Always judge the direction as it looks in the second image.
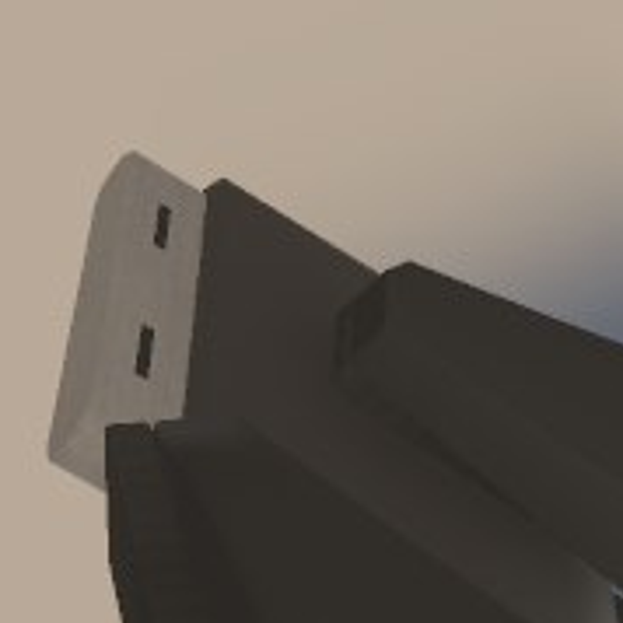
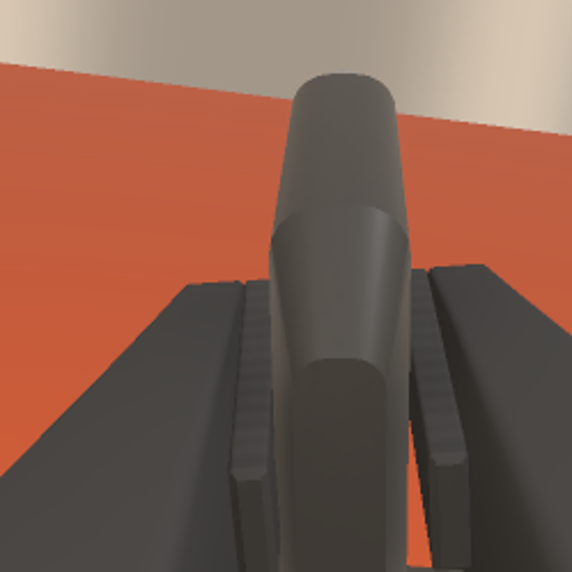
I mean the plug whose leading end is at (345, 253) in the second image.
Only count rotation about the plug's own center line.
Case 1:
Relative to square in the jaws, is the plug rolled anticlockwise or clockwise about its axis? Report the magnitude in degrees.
3° clockwise
